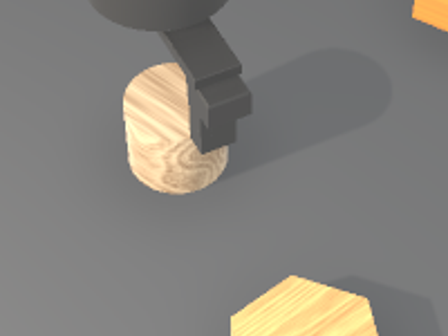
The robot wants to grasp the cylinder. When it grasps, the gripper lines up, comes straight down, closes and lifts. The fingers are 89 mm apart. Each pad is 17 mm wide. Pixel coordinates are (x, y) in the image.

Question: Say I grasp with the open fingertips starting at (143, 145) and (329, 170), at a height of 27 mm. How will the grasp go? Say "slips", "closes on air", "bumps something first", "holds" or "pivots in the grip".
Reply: bumps something first
